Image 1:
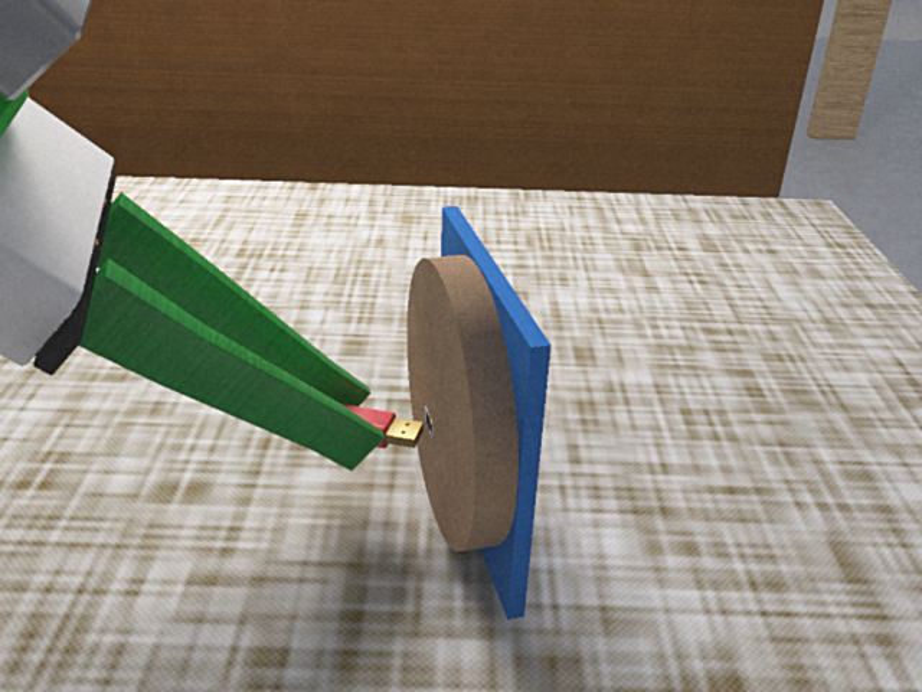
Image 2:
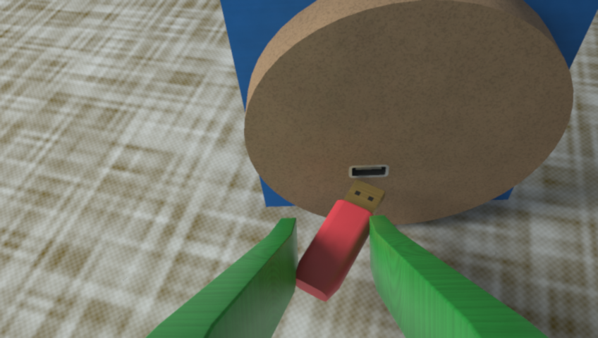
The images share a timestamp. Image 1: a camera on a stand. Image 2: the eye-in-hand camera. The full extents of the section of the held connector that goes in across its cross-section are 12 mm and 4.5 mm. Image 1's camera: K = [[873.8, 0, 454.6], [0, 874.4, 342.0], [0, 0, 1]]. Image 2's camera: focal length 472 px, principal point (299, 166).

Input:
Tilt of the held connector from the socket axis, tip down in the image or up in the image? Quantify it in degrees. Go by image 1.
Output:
16° down
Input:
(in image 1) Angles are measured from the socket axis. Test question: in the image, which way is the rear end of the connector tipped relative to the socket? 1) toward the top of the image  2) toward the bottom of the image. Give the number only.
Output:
1
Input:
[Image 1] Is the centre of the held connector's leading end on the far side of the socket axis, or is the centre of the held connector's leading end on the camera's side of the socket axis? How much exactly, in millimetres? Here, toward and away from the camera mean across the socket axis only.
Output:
2.5 mm to the far side
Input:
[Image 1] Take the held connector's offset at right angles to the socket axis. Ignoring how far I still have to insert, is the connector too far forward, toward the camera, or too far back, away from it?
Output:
It's too far back.
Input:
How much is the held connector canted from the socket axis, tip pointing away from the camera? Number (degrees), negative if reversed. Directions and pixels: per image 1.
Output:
-26
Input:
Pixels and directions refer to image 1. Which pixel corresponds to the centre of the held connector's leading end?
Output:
(419, 435)
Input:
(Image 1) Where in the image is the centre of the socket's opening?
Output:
(429, 422)
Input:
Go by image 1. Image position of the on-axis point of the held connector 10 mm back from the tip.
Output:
(395, 431)
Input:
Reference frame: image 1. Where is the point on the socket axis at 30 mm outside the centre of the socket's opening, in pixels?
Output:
(353, 432)
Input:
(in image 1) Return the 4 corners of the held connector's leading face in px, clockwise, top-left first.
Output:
(423, 421), (424, 430), (414, 448), (414, 439)
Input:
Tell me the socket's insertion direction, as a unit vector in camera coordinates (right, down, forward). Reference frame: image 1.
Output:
[0.97, -0.10, 0.23]
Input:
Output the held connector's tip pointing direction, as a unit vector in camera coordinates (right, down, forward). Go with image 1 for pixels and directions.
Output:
[0.96, 0.13, -0.24]
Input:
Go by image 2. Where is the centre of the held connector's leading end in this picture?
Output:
(370, 187)
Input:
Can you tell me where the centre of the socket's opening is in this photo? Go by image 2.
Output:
(368, 171)
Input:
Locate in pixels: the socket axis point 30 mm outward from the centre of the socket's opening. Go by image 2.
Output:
(375, 241)
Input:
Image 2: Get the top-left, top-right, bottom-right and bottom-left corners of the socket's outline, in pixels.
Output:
(351, 167), (386, 166), (385, 174), (351, 176)
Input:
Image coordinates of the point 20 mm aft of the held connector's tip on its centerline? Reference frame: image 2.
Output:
(346, 229)
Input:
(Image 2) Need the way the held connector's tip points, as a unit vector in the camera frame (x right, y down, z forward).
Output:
[0.51, -0.72, 0.48]
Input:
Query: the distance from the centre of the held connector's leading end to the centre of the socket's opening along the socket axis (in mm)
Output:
4.1
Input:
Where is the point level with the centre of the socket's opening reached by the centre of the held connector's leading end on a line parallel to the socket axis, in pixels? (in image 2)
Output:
(369, 179)
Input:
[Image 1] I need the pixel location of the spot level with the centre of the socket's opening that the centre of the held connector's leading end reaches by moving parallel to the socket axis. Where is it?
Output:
(429, 433)
